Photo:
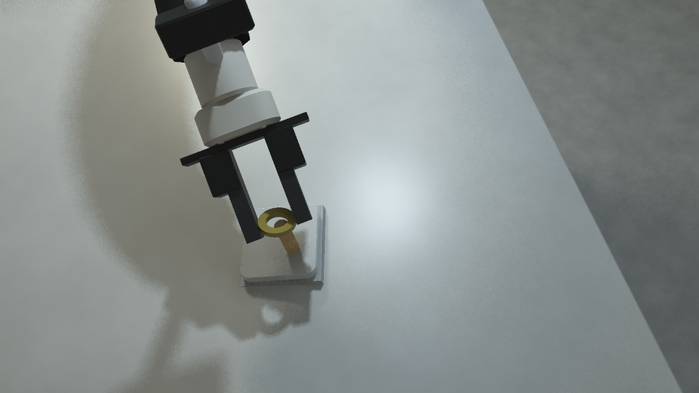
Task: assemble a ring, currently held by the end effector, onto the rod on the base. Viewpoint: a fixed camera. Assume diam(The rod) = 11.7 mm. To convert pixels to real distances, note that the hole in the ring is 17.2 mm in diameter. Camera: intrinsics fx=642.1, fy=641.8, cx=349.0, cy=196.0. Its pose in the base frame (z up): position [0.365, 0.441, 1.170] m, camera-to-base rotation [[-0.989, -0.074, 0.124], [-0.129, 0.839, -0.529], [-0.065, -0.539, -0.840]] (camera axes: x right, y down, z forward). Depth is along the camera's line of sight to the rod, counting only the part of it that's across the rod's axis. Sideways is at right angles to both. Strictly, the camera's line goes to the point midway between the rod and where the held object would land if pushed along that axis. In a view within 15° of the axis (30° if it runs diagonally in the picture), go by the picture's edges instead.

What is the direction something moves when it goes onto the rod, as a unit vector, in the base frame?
[-0.10, -0.01, -0.99]
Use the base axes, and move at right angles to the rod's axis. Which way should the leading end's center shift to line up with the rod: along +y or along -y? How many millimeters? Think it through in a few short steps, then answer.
Move right ≈ 2.1 mm, along [-0.82, -0.56, 0.09]
Move farther from the camera ≈ 2.9 mm, along [0.56, -0.83, -0.05]
y: 2.1 × -0.56 + 2.9 × -0.83 = -3.6 mm
So: -y, 3.6 mm
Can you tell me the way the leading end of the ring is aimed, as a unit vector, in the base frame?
[-0.02, 0.29, -0.96]
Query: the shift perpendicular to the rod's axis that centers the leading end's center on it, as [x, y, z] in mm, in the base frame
[-0.1, -3.6, 0.1]
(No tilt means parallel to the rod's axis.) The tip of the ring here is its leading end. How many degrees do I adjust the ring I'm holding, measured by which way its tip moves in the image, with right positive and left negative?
14°
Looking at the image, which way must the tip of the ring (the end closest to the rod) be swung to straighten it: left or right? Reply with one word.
right
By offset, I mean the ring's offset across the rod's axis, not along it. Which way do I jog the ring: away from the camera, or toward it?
away
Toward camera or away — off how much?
2.9 mm toward the camera.
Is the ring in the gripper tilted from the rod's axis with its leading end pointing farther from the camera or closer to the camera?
closer
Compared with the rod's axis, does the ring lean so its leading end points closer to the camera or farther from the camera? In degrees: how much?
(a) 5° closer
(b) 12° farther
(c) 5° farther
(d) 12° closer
d
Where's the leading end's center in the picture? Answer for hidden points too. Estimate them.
[277, 224]
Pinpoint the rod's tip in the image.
[280, 224]
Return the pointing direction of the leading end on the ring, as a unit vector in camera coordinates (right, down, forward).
[0.04, 0.76, 0.65]
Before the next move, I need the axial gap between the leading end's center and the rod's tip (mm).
6.2 mm
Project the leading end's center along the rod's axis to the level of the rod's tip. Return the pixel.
[279, 228]
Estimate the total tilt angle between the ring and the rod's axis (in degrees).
18°
